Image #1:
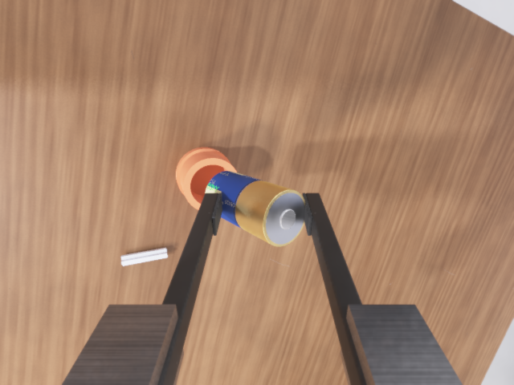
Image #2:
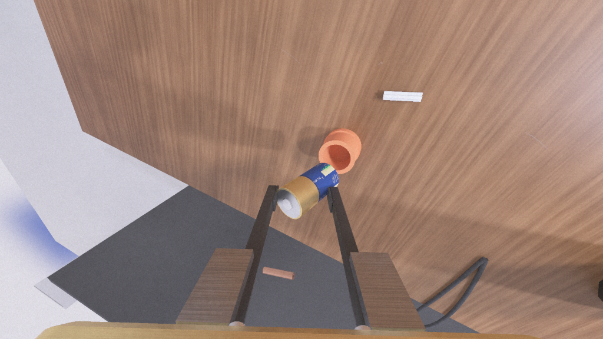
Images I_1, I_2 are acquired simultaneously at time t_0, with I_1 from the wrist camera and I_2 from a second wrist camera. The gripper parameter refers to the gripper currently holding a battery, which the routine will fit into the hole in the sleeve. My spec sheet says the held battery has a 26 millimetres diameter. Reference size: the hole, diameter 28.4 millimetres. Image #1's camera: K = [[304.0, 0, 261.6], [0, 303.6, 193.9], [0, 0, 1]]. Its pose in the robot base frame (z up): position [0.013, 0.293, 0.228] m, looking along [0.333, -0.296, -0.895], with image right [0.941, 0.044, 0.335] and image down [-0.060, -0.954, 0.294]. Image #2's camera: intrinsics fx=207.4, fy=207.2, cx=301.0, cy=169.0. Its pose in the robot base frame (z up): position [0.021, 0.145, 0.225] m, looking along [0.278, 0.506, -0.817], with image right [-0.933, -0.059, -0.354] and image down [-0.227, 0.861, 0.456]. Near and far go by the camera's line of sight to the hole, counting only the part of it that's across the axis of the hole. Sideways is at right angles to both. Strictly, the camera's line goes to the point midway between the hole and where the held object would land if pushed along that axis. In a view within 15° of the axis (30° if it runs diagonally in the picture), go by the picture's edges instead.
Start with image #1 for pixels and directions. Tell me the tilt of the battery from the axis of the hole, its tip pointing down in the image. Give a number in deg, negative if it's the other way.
+1
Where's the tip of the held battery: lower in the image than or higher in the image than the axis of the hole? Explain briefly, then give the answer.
Tip at (225, 193), hole at (212, 186)
Gap along the axis ≈ 31.0 mm
Pushed straight in, it lands at (214, 179)
Its miss has a component of 6.1 px up in the image
Scale that way ≈ 1.48 px/mm
Offset = 6.1 / 1.48 = 4.1 mm
=> higher
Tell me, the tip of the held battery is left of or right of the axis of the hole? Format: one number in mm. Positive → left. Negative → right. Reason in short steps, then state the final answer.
Tip at (225, 193), hole at (212, 186)
Gap along the axis ≈ 31.0 mm
Pushed straight in, it lands at (214, 179)
Its miss has a component of 2.5 px right
Scale that way ≈ 1.53 px/mm
Offset = 2.5 / 1.53 = 1.6 mm
=> -1.6
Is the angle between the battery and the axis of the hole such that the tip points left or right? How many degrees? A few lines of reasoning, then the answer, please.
Tip at (225, 193)
50 mm back along its center line: (286, 218)
If it were straight, that would be at (252, 228)
The difference has a component of 36.3 px right
At about 2.22 px/mm, that's 36.3 / 2.22 = 16.4 mm
Its tail end leans asin(16.4 / 50) = 19° that way, so its tip points left
=> left, 19°
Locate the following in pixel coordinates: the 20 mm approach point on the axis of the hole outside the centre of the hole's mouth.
(218, 195)
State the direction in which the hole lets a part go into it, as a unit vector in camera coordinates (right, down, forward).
[-0.34, -0.29, 0.90]
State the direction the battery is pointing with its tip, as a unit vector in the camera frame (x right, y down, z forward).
[-0.62, -0.22, 0.75]
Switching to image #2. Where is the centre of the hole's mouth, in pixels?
(336, 157)
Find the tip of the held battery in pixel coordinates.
(326, 176)
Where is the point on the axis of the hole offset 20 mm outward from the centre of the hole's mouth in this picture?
(331, 166)
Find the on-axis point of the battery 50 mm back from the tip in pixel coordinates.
(288, 204)
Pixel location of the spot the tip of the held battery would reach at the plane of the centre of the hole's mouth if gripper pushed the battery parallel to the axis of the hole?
(334, 161)
